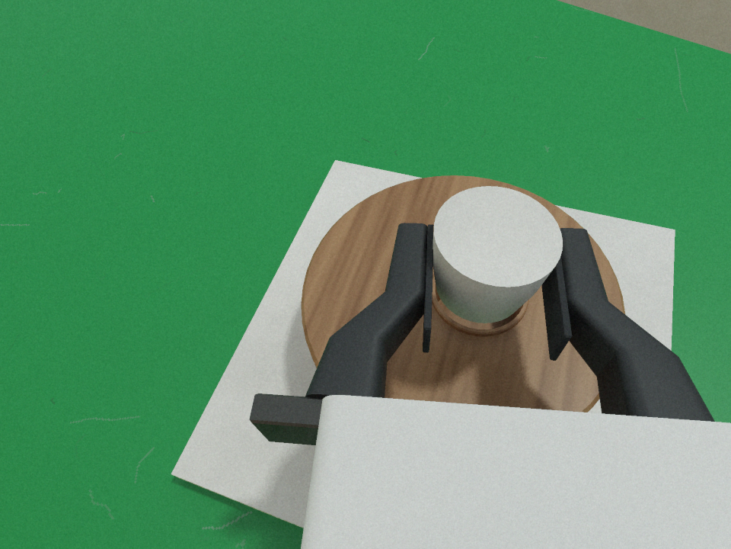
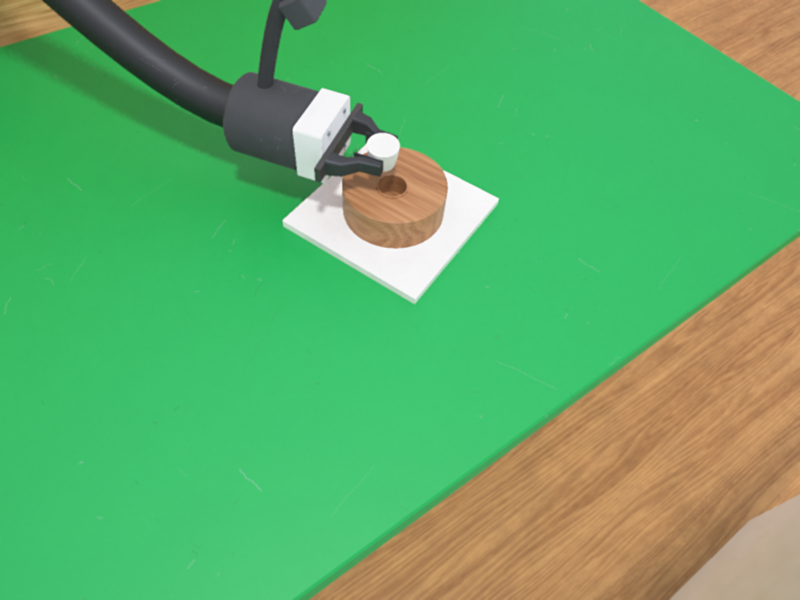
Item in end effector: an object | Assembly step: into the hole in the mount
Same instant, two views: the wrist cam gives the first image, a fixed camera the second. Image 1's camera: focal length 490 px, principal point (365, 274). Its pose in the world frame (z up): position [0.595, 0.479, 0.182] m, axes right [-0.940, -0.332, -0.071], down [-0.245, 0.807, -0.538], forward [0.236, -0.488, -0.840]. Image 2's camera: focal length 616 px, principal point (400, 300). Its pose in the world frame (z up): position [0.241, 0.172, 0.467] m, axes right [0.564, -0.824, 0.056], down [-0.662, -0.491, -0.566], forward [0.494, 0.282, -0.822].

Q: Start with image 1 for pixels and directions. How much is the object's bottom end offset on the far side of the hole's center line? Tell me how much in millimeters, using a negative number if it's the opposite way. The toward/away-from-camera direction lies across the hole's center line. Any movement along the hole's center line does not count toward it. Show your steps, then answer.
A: Image 1: bottom at (479, 284), hole at (479, 289)
Image 2: bottom at (382, 162), hole at (392, 185)
Let g be the gap along the axis, d the offset away from image 1's camera, and s the offset to the right in image 1
s ≈ -0.4 mm
In image 1 it looks 1.3 mm out along the axis: 0.53 g + 0.85 d = 1.3
In image 2 it looks 20.4 mm out along the axis: 0.71 g - 0.36 d - 0.6 s = 20.4
Solving: g = 22.2 mm, d = -12.3 mm
Final answer: -12.3
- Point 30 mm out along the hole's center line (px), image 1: (493, 231)
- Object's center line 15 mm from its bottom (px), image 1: (491, 251)
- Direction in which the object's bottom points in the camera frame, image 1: [0.00, 0.55, 0.83]
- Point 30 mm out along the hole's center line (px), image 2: (393, 161)
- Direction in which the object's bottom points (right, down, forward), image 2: [-0.05, 0.51, 0.86]
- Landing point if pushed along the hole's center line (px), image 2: (381, 179)
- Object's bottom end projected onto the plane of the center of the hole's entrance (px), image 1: (470, 322)
